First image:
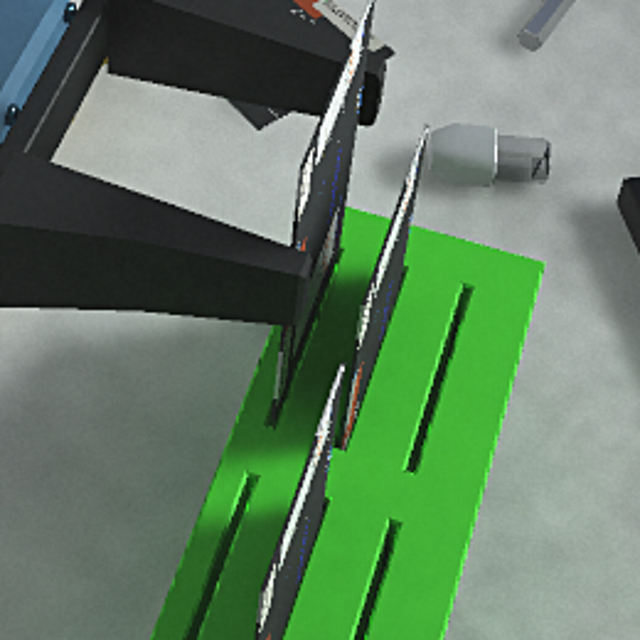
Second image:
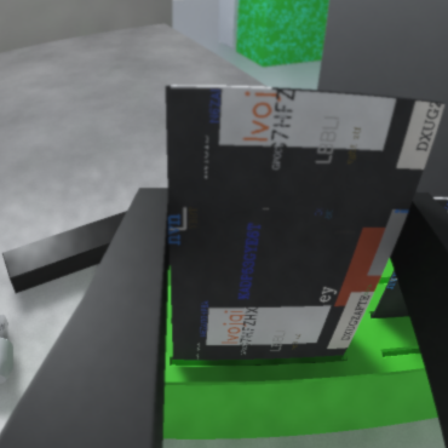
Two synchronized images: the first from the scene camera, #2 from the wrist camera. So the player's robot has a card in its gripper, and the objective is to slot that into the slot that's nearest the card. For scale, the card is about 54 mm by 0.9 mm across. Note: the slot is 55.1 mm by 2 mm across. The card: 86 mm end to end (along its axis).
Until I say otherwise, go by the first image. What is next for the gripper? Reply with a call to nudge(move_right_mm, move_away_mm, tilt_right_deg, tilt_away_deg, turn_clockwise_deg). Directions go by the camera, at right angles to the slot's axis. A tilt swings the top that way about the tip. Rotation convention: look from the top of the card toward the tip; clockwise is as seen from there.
nudge(-0.2, -0.2, 0, 0, 0)
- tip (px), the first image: [306, 330]
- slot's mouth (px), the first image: [305, 333]
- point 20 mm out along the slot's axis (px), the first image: [312, 280]
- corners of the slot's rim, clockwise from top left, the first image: [332, 248], [340, 250], [275, 425], [267, 422]
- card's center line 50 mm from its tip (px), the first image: [324, 191]
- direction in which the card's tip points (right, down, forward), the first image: [0.02, 0.71, 0.71]
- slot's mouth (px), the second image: [261, 360]
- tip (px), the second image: [260, 358]
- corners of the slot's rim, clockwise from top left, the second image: [172, 358], [343, 353], [344, 359], [172, 364]
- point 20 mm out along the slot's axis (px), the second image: [270, 322]
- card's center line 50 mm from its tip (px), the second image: [289, 239]
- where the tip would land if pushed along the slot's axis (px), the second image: [260, 360]
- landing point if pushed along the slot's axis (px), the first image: [306, 332]
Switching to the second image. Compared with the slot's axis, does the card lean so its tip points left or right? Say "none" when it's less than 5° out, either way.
none
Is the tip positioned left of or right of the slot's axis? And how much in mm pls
left, 0.3 mm
